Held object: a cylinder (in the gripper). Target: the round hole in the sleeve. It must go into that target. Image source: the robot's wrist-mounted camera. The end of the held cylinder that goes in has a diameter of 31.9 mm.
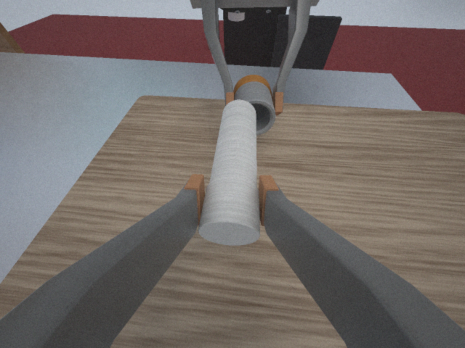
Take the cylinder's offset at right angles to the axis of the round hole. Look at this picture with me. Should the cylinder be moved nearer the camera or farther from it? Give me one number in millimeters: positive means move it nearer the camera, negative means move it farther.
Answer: -9.8 mm
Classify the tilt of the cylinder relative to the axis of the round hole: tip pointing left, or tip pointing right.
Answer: right
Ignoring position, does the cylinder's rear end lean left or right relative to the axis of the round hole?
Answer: left
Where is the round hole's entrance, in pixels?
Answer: (254, 119)
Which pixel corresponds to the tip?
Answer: (239, 115)
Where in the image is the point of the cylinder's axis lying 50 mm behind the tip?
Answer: (236, 151)
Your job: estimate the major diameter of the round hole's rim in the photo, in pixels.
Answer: 32 px
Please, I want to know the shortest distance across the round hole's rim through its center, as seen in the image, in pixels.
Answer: 27 px
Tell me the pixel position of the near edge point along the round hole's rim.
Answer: (254, 105)
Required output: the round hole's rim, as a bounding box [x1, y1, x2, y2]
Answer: [238, 105, 270, 132]
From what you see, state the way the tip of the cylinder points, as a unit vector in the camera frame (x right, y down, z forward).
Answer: [0.07, -0.77, 0.63]
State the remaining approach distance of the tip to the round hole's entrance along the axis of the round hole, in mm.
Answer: 4.8 mm
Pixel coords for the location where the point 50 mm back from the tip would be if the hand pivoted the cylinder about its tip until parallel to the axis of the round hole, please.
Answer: (240, 151)
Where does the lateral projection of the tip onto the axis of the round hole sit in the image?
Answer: (255, 122)
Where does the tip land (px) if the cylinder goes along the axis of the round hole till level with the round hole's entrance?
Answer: (239, 112)
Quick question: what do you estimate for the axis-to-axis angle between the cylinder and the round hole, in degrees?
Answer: 4°
